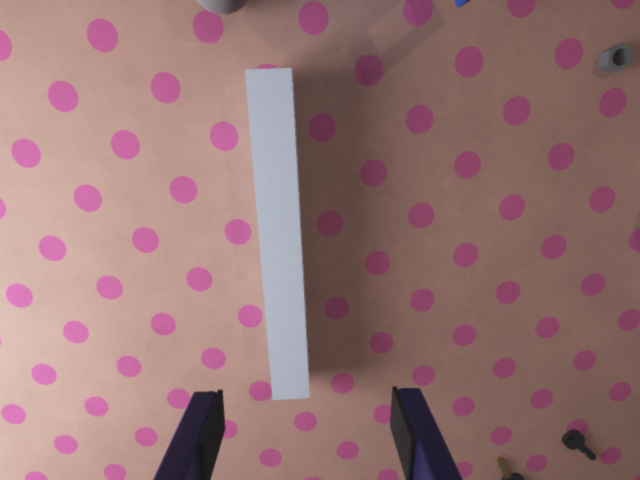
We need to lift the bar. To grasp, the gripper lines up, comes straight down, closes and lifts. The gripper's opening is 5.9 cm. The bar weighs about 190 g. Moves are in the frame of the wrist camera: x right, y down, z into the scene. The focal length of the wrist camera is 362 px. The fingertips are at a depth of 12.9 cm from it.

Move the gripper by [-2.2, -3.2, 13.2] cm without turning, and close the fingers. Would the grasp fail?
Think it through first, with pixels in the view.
Open fingertips: [243, 278] and [325, 278]
Their height above the table: 2.7 cm
Way in: clear.
The fingers overlap it by 0.5 cm from their tips.
Width at the pads: 2.8 cm
Once gripped, the pads press on it head-on.
Weight: about 190 g
Center of mass: [282, 246], 2.1 cm horizontally from the middle of where it's gripped
The pads can hold that.
Answer: No

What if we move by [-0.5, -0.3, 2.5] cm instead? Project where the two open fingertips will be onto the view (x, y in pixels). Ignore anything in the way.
[229, 373] and [368, 371]

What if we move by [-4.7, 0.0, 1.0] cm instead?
[108, 396] and [264, 393]
